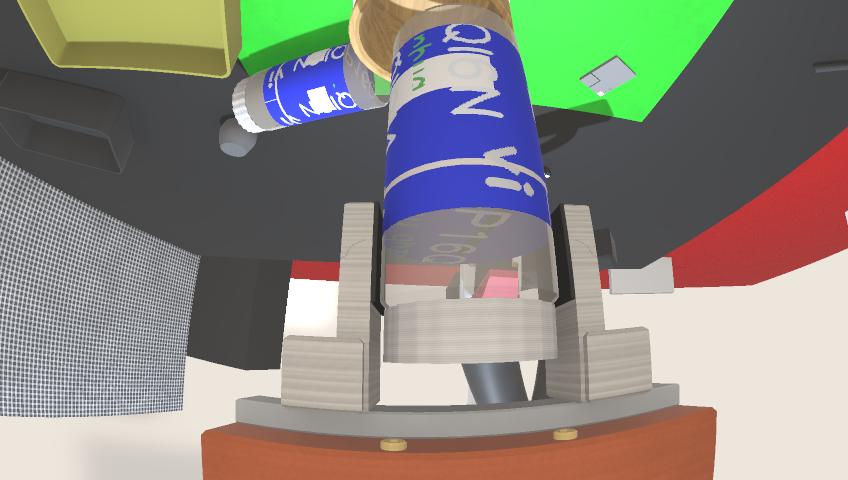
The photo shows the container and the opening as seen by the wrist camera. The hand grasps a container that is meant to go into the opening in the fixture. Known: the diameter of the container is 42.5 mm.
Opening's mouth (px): [430, 39]

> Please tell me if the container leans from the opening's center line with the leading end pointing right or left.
Left

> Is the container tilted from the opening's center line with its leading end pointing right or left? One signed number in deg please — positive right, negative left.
-3

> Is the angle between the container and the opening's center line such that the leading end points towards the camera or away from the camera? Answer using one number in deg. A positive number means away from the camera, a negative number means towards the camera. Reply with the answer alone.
2
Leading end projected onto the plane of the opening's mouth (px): [455, 44]
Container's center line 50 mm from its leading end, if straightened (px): [453, 173]
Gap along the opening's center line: 3 mm
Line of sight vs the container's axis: 41°
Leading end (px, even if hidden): [455, 48]
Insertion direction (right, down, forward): [0.07, -0.96, 0.29]
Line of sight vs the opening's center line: 41°

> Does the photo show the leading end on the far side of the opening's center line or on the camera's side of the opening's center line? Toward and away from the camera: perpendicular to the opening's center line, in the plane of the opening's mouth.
Far side

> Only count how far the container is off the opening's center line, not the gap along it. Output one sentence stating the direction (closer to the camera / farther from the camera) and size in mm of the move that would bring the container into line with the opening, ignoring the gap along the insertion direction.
Move it 2 mm closer to the camera.
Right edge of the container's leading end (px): [509, 51]
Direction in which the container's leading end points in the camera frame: [0.01, -0.95, 0.32]
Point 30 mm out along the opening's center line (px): [425, 103]
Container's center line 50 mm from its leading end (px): [464, 171]
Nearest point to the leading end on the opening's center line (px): [430, 44]
